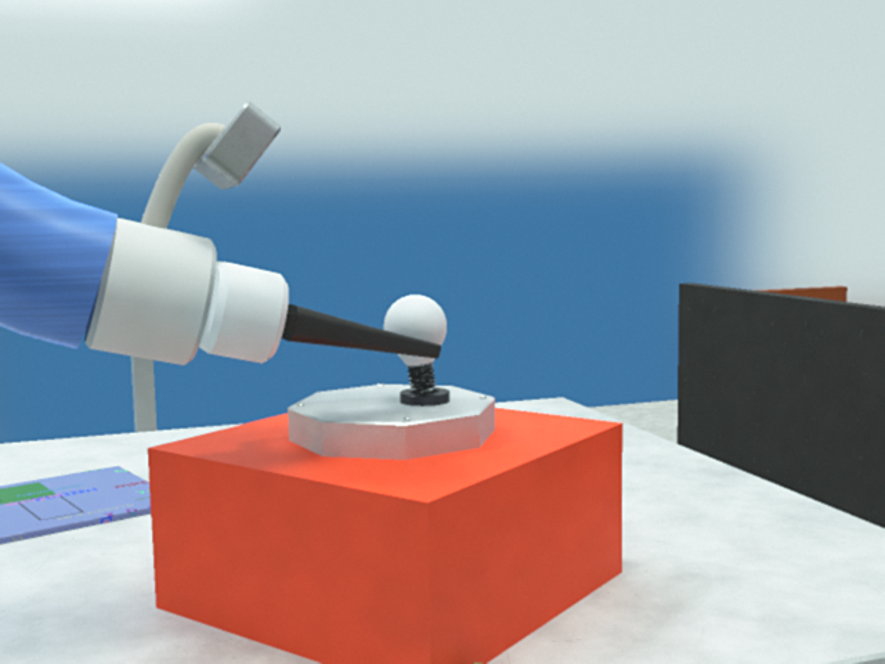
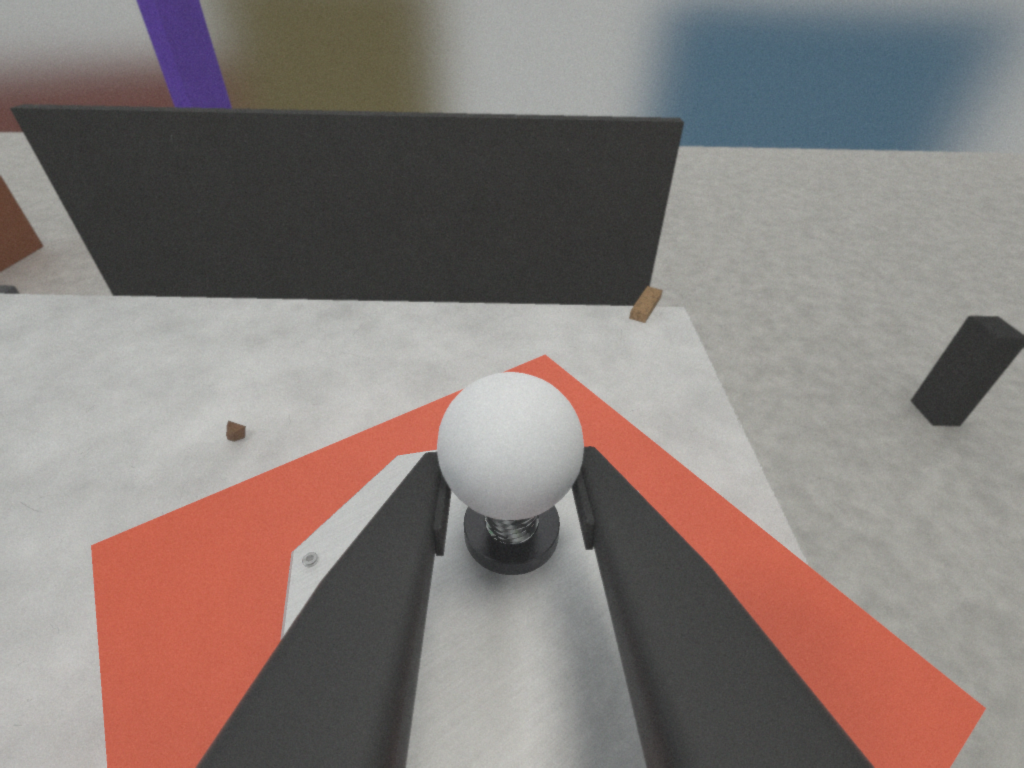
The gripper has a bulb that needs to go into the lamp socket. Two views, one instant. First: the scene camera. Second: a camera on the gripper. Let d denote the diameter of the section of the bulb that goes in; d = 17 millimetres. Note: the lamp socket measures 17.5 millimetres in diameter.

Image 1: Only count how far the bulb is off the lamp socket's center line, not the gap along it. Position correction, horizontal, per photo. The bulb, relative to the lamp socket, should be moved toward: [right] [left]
Right
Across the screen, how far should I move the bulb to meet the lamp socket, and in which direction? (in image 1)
1.1 mm to the right
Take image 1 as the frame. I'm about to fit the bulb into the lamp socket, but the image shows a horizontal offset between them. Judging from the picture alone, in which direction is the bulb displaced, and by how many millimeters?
Left, 1.1 mm.
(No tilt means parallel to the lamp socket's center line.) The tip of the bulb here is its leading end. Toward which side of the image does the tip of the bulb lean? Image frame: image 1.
Right
